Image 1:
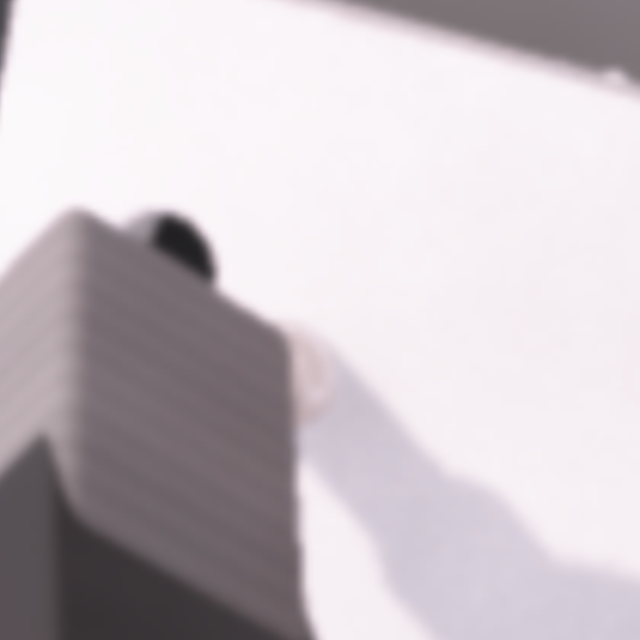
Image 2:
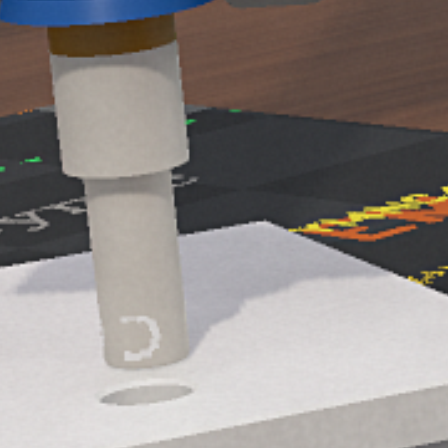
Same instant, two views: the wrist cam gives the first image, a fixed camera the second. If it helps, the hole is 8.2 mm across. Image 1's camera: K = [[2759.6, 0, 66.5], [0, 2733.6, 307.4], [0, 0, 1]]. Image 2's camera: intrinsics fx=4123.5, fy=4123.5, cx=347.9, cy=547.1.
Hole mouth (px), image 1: (162, 269)
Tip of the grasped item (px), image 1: (287, 372)
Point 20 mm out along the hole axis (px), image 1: (6, 321)
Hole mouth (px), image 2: (146, 391)
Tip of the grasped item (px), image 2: (147, 358)
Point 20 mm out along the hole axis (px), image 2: (120, 162)
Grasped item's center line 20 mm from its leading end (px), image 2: (123, 136)
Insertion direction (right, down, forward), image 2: [0.10, 0.96, 0.28]
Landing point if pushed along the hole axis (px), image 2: (147, 360)
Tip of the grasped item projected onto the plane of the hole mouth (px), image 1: (288, 372)
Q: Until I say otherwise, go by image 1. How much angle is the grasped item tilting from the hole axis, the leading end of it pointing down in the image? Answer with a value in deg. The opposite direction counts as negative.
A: 0.4
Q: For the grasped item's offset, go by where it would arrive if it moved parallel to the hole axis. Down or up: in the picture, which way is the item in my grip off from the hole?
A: down
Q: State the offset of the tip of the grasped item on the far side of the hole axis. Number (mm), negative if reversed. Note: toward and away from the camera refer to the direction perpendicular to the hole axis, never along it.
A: -6
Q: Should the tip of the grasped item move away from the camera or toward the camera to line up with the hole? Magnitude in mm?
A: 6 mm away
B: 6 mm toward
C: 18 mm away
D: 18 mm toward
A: A
